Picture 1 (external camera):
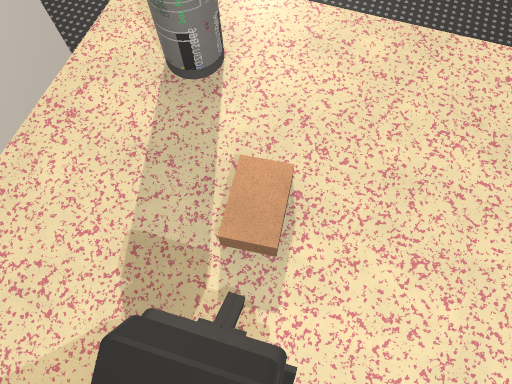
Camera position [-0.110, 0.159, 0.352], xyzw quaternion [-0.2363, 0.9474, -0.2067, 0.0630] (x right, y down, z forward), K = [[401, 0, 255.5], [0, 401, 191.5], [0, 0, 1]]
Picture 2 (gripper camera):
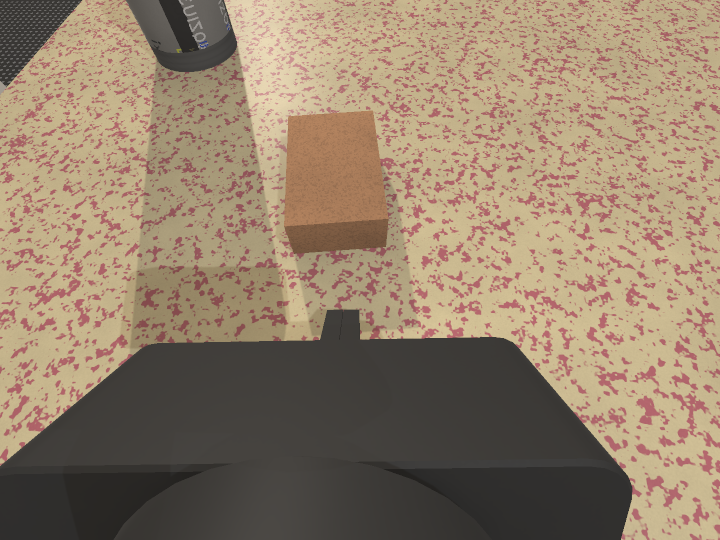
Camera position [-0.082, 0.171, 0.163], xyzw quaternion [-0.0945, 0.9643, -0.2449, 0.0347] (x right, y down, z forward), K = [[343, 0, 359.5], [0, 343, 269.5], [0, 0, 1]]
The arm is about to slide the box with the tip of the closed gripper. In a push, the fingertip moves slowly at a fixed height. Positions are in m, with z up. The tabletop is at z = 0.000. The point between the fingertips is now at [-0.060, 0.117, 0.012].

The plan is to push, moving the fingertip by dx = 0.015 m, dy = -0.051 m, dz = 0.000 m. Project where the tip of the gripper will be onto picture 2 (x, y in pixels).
[338, 225]

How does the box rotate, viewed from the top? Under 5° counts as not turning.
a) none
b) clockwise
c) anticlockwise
a
